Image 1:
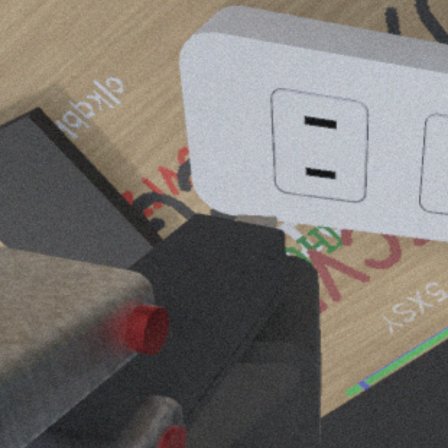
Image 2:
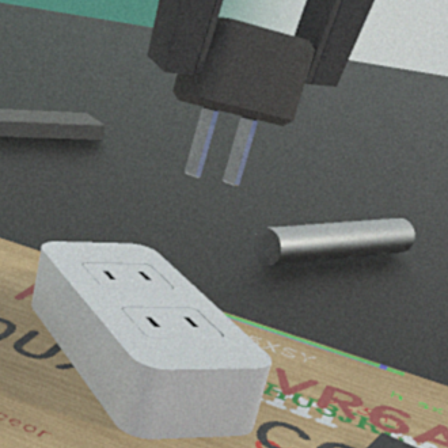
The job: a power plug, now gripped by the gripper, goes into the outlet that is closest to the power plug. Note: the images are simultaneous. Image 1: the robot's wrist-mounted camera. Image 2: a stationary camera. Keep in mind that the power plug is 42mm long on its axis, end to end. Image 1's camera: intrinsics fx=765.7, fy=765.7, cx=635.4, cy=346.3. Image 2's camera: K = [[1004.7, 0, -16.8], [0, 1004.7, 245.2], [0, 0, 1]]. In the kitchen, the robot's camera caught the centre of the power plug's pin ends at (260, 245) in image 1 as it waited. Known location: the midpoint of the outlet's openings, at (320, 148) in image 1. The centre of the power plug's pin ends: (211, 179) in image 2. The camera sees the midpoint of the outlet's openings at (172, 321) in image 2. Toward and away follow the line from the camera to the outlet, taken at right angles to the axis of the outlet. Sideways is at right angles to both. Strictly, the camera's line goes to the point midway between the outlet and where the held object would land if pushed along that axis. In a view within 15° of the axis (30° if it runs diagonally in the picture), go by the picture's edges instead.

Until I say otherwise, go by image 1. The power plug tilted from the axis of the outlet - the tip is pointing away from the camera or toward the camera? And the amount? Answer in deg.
Toward, 5°
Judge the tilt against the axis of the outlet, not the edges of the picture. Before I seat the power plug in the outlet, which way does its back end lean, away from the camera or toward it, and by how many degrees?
Away from the camera, by 5 degrees.
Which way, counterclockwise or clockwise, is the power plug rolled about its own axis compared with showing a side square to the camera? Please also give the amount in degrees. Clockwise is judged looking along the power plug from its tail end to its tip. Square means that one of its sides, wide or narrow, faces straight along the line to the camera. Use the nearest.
Counterclockwise, 8°
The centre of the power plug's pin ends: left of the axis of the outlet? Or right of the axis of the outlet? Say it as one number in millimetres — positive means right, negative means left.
-3.0
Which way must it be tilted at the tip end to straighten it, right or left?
right
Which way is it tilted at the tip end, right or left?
left
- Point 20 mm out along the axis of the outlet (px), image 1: (304, 186)
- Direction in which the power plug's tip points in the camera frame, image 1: [-0.25, -0.72, 0.65]
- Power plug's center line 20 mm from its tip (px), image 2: (231, 109)
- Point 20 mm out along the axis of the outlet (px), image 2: (186, 260)
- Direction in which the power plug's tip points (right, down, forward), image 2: [-0.23, 0.95, 0.18]
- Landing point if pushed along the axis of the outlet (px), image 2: (177, 326)
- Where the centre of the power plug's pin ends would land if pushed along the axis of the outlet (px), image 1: (305, 146)
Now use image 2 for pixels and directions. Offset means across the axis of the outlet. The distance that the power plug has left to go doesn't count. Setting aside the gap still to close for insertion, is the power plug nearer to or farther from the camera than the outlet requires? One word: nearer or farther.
nearer
